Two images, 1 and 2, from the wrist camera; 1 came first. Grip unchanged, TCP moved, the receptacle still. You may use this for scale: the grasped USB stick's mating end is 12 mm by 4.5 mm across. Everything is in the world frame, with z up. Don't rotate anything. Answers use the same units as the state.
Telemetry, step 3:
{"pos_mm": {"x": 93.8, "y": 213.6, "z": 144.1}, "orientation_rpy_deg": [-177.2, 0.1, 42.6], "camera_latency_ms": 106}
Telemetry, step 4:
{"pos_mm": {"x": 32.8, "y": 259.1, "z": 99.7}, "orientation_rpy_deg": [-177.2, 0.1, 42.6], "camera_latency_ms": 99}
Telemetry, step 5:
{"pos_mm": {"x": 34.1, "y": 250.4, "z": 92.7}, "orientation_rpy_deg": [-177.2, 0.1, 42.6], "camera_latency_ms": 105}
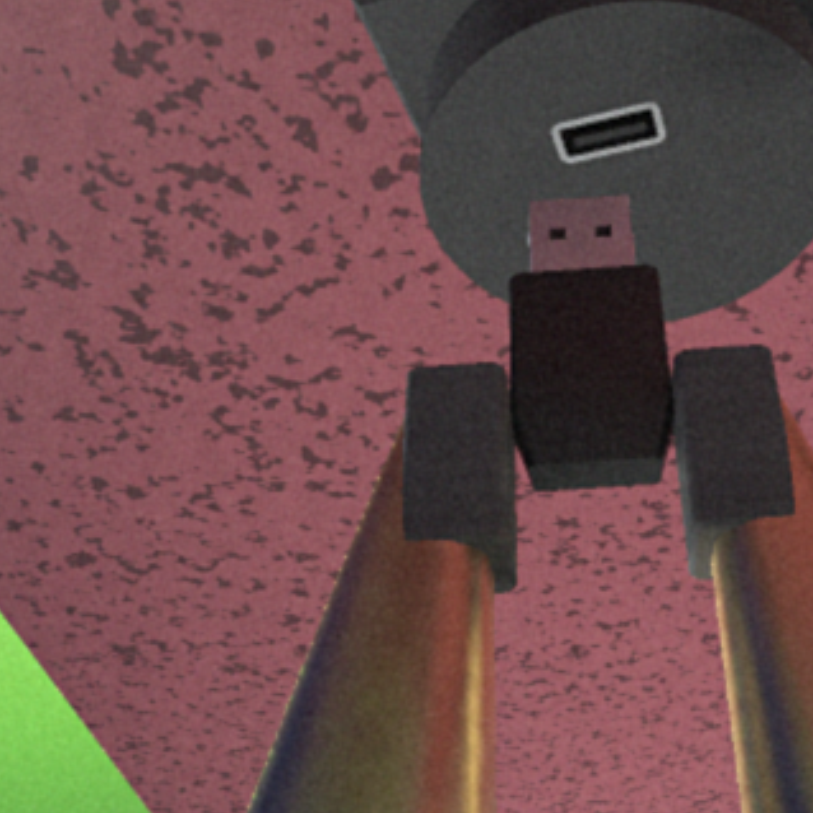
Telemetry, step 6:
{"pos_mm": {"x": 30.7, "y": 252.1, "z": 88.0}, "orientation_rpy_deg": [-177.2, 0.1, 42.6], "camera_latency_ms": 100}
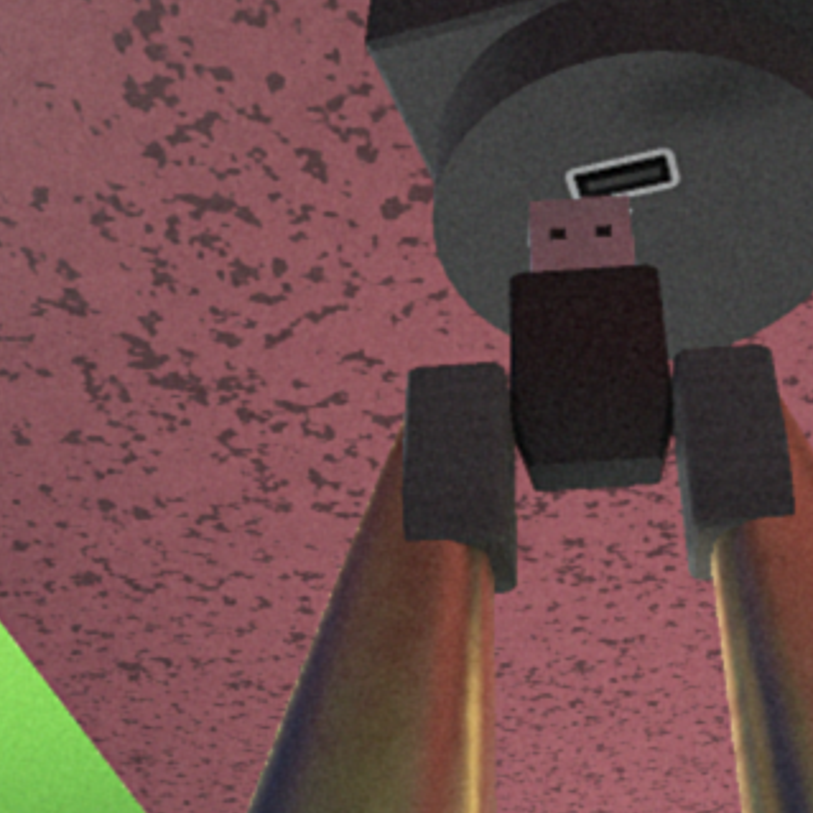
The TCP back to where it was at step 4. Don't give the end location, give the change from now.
{"x": 2.1, "y": 7.0, "z": 11.7}
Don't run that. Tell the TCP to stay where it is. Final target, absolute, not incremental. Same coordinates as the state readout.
{"x": 30.7, "y": 252.1, "z": 88.0}
